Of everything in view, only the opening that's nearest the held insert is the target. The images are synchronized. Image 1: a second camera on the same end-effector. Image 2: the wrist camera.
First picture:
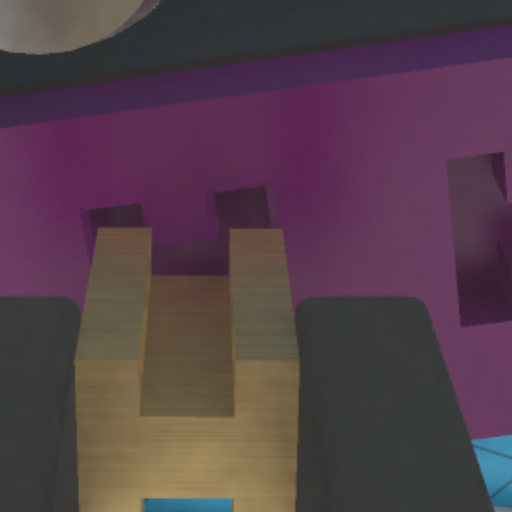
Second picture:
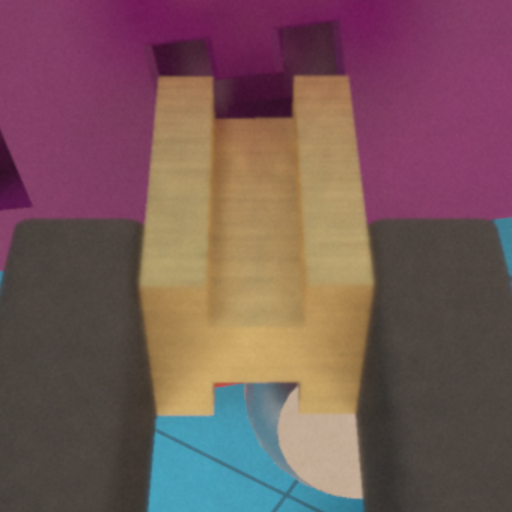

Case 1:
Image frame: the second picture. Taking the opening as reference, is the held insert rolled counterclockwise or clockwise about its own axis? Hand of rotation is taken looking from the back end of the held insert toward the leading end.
clockwise

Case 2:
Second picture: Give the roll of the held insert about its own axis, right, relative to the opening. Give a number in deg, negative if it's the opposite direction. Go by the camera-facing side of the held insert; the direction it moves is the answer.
8

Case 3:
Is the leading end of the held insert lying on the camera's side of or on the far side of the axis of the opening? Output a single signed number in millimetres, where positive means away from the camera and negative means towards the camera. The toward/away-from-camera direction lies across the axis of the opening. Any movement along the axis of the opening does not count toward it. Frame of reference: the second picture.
-0.2

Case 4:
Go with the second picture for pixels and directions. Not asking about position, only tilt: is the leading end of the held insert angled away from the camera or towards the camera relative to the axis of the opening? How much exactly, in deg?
towards, 2 deg

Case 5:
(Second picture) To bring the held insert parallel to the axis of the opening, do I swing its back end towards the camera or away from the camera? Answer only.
towards
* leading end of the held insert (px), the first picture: [190, 310]
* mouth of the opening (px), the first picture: [189, 280]
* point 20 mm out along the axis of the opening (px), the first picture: [189, 363]
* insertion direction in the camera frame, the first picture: [0.00, -0.36, 0.93]
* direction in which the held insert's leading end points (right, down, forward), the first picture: [0.01, -0.33, 0.94]
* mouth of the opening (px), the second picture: [254, 112]
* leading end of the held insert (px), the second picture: [253, 148]
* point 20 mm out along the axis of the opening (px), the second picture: [254, 217]
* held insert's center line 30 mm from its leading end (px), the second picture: [256, 339]
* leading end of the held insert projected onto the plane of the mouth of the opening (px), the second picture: [253, 111]
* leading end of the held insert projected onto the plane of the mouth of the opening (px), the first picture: [189, 281]
